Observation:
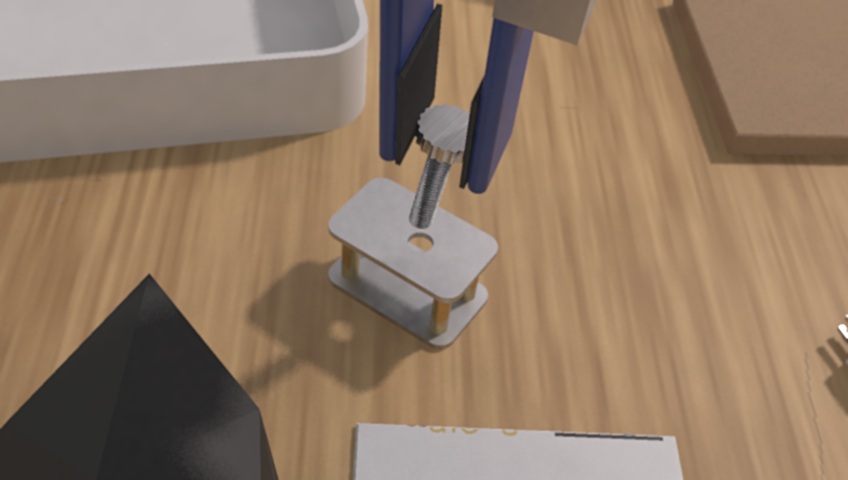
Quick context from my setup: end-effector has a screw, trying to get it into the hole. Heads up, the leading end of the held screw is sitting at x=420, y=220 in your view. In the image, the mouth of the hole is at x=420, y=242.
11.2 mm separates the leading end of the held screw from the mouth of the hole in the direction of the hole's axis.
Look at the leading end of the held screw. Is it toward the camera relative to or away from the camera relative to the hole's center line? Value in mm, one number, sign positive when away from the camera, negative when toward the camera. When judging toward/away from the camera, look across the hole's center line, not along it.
-2.5
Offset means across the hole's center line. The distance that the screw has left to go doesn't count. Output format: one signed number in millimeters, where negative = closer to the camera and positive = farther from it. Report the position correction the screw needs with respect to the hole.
2.5
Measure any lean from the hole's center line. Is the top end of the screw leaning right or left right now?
Right
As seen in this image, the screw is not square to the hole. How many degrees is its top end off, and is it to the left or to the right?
7 degrees, to the right
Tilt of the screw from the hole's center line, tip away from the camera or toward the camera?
away
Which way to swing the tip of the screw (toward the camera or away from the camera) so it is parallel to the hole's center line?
toward
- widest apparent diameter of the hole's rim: 26 px
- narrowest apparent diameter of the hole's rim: 20 px
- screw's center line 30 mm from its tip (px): x=446, y=137
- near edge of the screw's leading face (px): x=419, y=229
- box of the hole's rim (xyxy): [407, 232, 433, 252]
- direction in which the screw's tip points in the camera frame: [-0.20, 0.60, 0.78]
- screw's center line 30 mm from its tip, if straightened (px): x=430, y=131
